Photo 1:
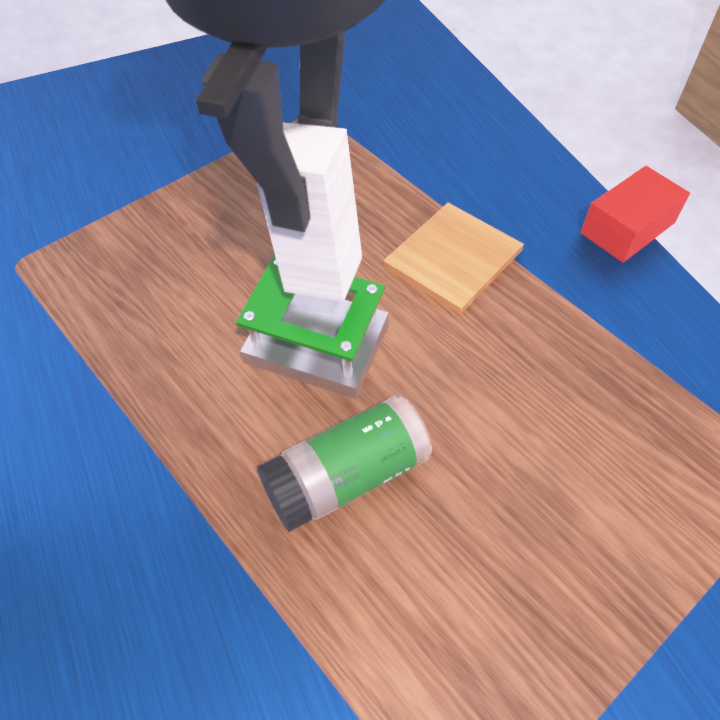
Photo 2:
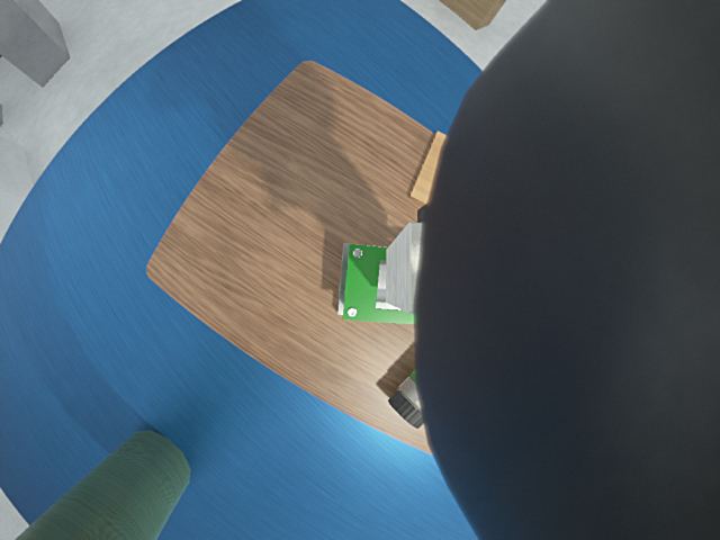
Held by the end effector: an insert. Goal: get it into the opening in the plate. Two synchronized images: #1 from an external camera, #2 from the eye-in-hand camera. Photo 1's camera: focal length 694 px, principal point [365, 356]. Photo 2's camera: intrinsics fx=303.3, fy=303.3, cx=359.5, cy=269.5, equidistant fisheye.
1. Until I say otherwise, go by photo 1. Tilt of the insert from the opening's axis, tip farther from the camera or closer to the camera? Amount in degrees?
7° closer

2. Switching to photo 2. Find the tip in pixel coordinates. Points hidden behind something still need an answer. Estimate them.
[411, 276]

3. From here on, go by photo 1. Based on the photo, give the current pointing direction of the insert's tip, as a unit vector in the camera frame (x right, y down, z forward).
[0.09, 0.62, 0.78]

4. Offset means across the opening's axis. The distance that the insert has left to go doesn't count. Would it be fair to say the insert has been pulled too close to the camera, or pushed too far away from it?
pushed

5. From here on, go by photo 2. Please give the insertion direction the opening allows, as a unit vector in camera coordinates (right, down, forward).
[-0.12, -0.04, 0.99]

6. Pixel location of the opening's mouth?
[401, 286]

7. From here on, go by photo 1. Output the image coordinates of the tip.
[324, 275]

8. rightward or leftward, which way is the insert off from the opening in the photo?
rightward

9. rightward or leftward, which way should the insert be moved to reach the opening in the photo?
leftward

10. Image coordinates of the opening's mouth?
[318, 305]

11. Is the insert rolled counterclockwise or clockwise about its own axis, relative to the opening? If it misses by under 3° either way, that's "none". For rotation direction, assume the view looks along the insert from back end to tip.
counterclockwise

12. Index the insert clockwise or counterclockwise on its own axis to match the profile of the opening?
clockwise

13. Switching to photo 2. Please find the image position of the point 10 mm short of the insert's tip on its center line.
[415, 275]

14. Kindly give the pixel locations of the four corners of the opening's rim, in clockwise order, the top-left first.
[380, 260], [426, 264], [421, 311], [375, 308]

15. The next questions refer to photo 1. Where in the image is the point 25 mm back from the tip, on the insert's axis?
[317, 239]

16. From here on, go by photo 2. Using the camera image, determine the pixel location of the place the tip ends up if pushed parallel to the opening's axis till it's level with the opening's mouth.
[404, 274]

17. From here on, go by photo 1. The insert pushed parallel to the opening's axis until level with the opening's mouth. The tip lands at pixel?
[326, 294]

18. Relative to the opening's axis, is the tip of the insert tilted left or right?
right

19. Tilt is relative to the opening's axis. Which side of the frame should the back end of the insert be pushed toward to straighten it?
Right

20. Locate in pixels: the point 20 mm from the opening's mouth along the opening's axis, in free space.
[315, 282]

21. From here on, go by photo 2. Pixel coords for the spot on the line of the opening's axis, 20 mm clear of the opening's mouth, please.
[410, 289]

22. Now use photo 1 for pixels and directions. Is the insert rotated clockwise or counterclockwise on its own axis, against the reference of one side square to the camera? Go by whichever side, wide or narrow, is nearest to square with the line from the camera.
clockwise

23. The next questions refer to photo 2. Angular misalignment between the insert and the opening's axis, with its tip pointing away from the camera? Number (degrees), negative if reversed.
7
